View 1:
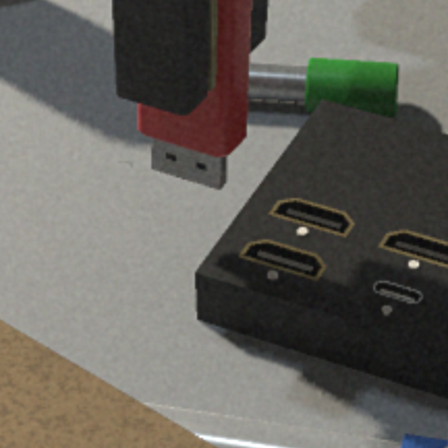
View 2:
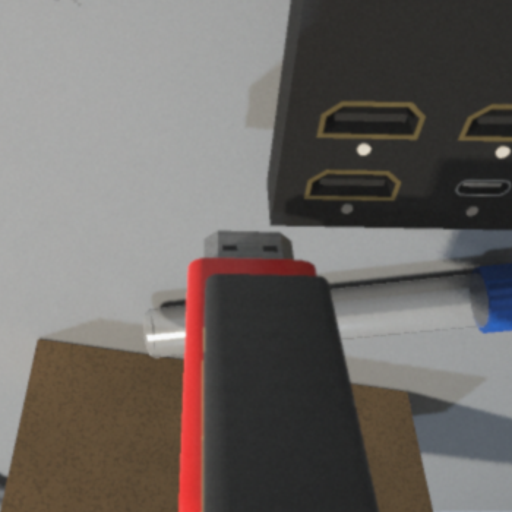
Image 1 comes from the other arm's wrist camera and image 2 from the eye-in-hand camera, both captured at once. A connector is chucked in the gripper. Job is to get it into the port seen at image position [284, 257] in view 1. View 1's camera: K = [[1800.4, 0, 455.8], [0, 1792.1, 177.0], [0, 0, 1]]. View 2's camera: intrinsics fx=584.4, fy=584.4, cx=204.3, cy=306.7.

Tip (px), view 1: (191, 174)
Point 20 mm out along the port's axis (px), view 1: (284, 176)
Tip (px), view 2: (247, 240)
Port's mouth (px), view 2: (353, 185)
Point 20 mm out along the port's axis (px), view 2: (371, 273)
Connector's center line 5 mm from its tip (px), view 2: (249, 262)
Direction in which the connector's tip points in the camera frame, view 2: [0.01, -0.74, 0.67]
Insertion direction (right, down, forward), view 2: [0.01, -0.80, 0.59]
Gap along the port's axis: 13.7 mm
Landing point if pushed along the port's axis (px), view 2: (245, 182)
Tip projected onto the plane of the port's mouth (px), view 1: (193, 230)
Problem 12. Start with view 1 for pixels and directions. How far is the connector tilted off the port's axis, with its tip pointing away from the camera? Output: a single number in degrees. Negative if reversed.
-5
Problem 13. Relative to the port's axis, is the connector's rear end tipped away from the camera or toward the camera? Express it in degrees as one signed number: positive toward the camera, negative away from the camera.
-5
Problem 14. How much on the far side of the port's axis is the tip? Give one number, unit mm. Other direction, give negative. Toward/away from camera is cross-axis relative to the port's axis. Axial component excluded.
8.6
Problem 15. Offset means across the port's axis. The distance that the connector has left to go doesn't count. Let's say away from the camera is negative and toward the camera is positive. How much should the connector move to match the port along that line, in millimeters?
+8.6 mm
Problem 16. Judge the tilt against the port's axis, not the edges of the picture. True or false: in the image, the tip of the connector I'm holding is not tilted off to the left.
False
